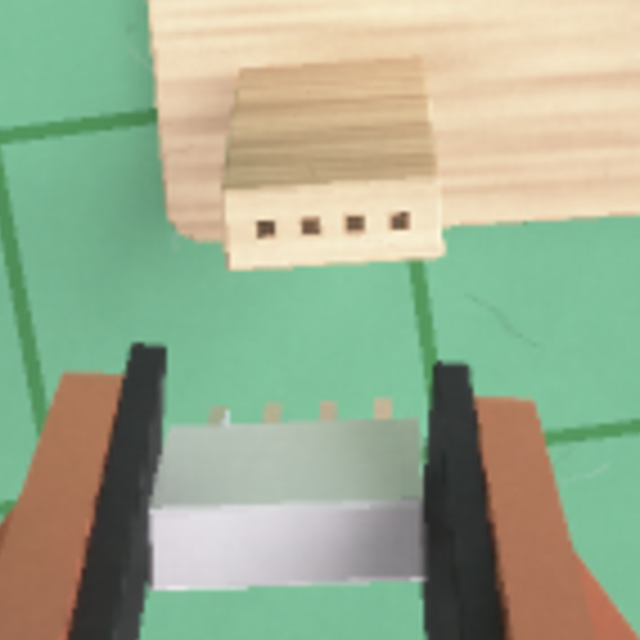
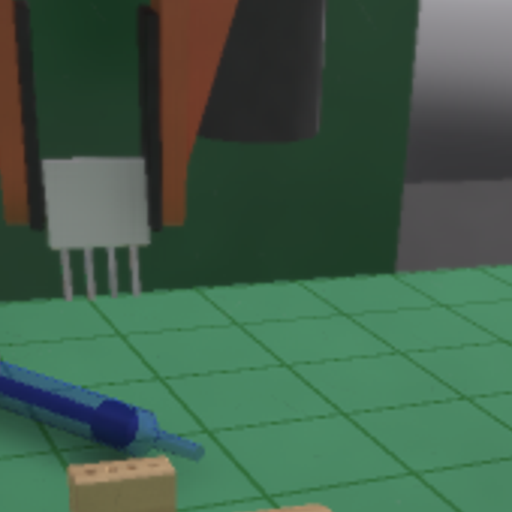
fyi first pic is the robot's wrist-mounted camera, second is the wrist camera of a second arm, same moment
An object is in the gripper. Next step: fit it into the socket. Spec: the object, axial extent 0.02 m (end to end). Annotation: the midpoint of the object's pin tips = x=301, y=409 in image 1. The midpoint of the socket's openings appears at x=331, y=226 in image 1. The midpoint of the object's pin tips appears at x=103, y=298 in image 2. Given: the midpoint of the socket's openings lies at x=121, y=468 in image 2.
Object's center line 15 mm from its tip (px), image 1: x=290, y=505
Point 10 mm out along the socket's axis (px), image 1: x=331, y=283
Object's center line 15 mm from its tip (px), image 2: x=94, y=197
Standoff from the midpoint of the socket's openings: 29.2 mm
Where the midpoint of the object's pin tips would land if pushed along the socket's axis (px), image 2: x=110, y=467
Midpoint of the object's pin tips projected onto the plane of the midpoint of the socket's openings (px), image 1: x=308, y=220
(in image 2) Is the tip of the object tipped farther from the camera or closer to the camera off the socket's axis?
Closer
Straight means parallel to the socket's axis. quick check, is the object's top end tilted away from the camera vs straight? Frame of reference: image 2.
yes
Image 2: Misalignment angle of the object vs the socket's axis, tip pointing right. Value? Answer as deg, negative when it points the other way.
2.3
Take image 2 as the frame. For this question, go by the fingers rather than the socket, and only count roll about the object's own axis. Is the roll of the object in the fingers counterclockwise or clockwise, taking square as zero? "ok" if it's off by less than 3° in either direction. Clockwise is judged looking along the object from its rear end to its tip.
Counterclockwise
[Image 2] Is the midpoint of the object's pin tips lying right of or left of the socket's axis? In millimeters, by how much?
1.9 mm left
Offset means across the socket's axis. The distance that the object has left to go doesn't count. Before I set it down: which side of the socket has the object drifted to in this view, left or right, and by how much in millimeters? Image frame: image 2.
Left, 1.9 millimeters
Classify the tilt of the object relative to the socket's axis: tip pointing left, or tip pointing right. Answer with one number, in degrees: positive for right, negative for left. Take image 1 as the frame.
1.4
